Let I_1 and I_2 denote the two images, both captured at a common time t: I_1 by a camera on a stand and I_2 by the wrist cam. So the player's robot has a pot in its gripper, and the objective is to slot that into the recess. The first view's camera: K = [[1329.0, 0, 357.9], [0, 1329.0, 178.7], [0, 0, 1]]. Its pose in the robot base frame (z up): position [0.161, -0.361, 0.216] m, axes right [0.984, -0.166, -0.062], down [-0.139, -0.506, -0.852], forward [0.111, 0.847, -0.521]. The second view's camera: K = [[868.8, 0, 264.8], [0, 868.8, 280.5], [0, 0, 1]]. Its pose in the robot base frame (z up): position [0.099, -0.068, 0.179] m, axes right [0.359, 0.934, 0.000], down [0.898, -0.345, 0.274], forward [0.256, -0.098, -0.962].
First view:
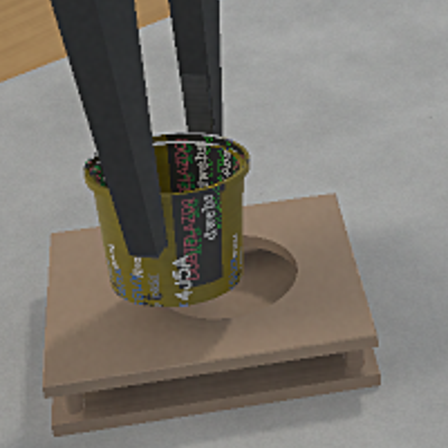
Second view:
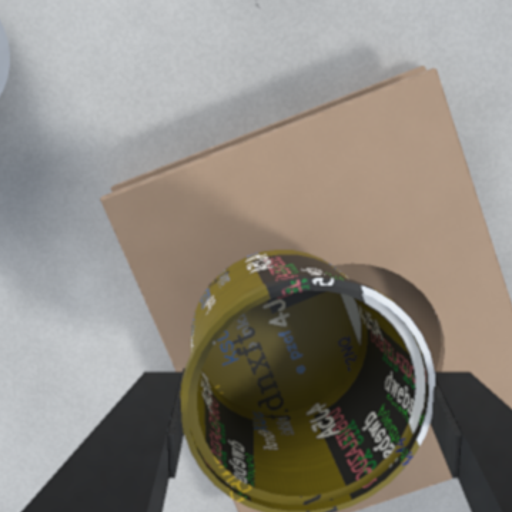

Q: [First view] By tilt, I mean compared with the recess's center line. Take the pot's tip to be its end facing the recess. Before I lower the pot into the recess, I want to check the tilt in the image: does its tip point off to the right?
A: No

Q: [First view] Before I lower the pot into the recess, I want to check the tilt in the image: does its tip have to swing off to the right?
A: Yes

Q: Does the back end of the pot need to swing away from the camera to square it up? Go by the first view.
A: No

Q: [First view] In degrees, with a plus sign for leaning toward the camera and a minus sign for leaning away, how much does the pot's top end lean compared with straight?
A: -7°

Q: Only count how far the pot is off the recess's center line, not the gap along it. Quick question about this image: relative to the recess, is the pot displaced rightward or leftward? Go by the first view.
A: It's displaced leftward.

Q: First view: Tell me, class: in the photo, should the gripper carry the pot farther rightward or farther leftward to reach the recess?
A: It should carry it farther rightward.

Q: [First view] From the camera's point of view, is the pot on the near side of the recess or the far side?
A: The near side.

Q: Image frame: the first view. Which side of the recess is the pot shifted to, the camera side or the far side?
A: The camera side, 10.8 mm.
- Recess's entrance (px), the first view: x=226, y=275
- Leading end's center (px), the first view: x=177, y=275
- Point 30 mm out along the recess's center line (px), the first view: x=212, y=177
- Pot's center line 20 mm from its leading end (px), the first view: x=170, y=202
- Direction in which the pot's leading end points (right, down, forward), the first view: [0.02, 0.92, 0.40]
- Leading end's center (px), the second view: x=278, y=334
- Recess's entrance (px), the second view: x=351, y=353
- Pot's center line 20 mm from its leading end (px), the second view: x=298, y=376
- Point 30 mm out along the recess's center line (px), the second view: x=368, y=417
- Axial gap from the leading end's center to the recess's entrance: 9.8 mm
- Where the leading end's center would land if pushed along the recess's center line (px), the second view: x=278, y=318
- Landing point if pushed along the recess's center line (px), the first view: x=182, y=306
